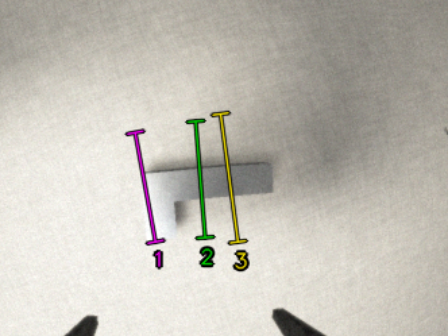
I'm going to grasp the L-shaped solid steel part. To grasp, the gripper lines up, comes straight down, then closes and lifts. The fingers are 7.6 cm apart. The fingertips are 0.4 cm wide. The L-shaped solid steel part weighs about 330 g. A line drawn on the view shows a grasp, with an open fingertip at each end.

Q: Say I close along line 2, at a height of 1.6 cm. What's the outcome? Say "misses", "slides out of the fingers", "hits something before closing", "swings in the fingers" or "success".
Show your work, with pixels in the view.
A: Open fingertips: (195, 121) and (205, 237)
Way in: clear.
The fingers overlap it by 0.5 cm from their tips.
Width at the pads: 1.8 cm
Once gripped, the pads press on it head-on.
Weight: about 330 g
Center of mass: (196, 189), 0.6 cm horizontally from the middle of where it's gripped
The pads can hold that.
Answer: success
